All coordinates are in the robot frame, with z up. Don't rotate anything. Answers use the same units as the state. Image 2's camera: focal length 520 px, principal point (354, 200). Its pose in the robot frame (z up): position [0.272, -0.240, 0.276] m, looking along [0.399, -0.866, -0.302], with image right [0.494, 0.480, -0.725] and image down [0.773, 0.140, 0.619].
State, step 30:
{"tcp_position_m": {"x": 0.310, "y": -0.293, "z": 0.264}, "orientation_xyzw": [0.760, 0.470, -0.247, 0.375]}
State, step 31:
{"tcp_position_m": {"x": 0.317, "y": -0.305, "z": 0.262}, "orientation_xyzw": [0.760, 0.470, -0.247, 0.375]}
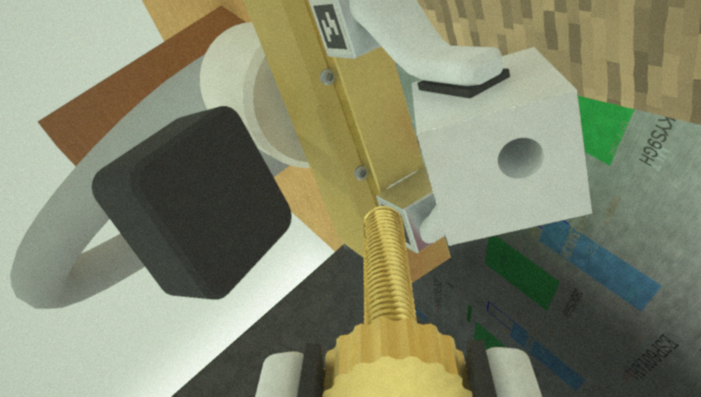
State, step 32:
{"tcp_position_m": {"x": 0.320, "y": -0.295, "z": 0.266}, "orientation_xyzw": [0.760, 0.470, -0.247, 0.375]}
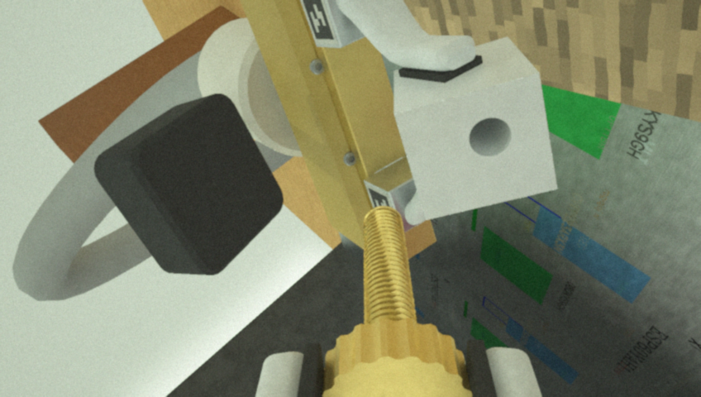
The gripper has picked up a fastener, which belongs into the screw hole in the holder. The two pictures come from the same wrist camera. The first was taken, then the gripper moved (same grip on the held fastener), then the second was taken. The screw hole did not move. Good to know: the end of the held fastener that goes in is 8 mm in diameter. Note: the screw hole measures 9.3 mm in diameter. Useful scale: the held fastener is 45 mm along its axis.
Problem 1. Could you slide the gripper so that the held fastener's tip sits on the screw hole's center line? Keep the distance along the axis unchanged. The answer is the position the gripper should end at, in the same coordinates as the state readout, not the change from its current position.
{"x": 0.323, "y": -0.280, "z": 0.246}
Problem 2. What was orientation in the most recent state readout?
[0.760, 0.470, -0.247, 0.375]
